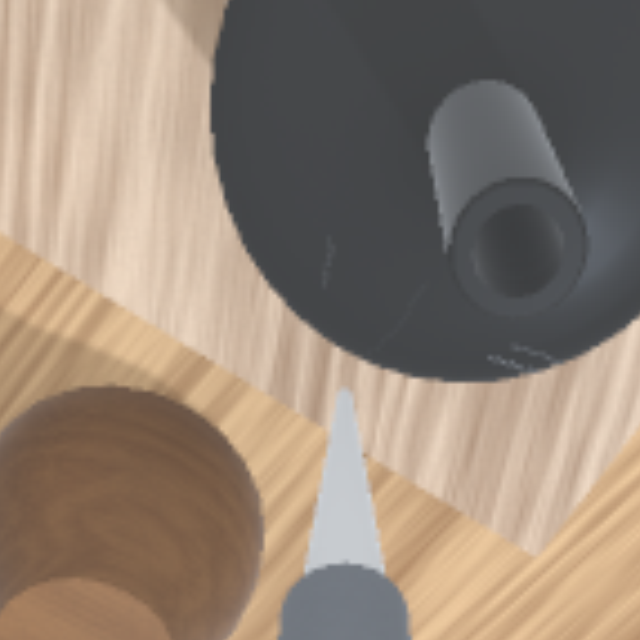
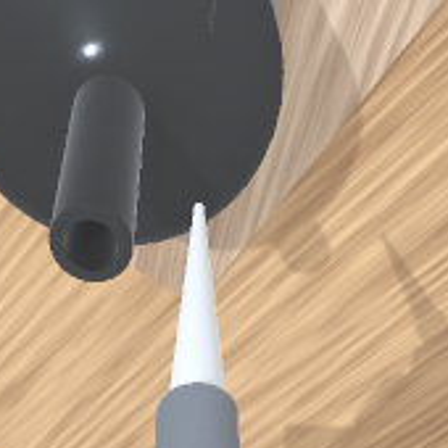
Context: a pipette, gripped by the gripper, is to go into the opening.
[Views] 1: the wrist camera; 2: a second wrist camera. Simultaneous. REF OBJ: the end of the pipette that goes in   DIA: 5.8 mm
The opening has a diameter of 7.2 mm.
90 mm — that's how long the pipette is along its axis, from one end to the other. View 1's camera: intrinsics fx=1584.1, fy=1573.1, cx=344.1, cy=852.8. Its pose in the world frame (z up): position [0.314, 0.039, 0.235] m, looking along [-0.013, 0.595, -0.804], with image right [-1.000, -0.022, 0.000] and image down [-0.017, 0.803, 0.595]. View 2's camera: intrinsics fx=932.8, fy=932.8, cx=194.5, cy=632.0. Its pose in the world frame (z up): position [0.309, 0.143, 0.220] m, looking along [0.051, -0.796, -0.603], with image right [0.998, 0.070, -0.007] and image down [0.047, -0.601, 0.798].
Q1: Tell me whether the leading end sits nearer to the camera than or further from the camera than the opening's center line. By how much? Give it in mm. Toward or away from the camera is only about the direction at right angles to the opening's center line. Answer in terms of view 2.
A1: Nearer, 10.4 mm
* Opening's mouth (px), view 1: (518, 251)
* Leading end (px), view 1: (344, 396)
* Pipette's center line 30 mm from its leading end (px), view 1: (344, 563)
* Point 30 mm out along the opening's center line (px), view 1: (559, 385)
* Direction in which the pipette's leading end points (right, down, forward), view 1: [0.00, -0.60, 0.80]
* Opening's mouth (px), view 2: (91, 246)
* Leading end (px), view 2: (199, 207)
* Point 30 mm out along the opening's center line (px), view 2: (71, 392)
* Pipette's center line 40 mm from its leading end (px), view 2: (197, 429)
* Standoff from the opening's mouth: 6.4 mm
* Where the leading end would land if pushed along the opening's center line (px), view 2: (199, 180)
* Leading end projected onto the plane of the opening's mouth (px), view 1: (344, 368)
